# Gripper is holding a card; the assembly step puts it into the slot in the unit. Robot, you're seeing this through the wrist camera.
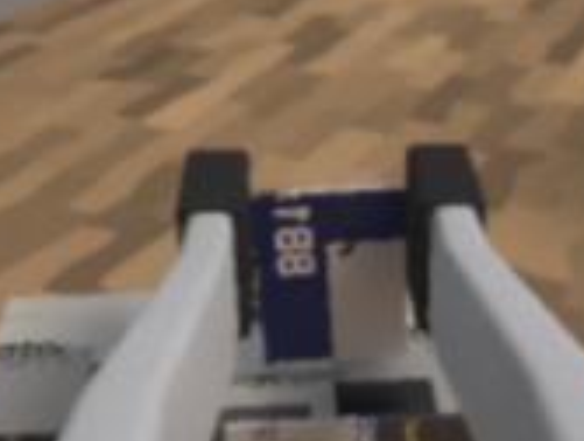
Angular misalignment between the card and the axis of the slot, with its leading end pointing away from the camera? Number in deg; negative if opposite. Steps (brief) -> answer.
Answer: If it were straight, the card would be seen about 54° from end-on
It's seen about 52° from end-on
Its upper end leans 54 - 52 = 2° nearer to the camera, so its leading end points further from the camera
Final answer: 2
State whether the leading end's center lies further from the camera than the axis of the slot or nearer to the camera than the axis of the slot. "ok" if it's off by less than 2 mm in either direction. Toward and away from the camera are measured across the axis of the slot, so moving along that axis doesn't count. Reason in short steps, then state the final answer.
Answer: Leading end at (336, 355), slot at (270, 377)
Gap along the axis ≈ 3.7 mm
Pushed straight in, it lands at (336, 373)
Its miss has a component of 1.4 px further from the camera
Scale that way ≈ 3.59 px/mm
Offset = 1.4 / 3.59 = 0.4 mm
Final answer: ok
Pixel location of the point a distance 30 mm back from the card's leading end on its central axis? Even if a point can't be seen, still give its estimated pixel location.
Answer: (327, 201)
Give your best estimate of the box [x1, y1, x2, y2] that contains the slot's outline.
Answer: [195, 368, 344, 386]
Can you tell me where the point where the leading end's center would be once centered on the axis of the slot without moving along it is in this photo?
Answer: (269, 359)
